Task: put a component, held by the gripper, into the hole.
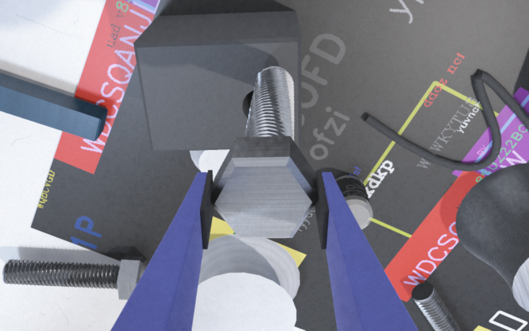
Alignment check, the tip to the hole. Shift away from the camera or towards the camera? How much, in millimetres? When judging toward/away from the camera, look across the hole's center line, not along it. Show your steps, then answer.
Tip at (274, 84), hole at (260, 106)
Gap along the axis ≈ 11.0 mm
Pushed straight in, it lands at (274, 75)
Its miss has a component of 31.6 px towards the camera
Scale that way ≈ 2.19 px/mm
Offset = 31.6 / 2.19 = 14.4 mm
=> away, 14.4 mm

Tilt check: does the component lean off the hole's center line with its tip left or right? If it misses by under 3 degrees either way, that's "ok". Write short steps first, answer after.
Tip at (274, 84)
50 mm back along its center line: (269, 138)
If it were straight, that would be at (275, 137)
The difference has a component of 5.9 px left
At about 3.13 px/mm, that's 5.9 / 3.13 = 1.9 mm
Its rear end leans asin(1.9 / 50) = 2° that way, so its tip points right
=> ok

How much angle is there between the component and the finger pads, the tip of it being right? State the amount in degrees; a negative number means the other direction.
3

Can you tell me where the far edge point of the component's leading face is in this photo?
(274, 100)

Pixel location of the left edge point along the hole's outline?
(242, 106)

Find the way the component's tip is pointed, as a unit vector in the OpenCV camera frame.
[0.05, -0.49, 0.87]

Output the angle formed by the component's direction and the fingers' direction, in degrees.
3 degrees

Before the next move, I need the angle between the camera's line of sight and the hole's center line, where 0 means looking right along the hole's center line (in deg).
22 degrees
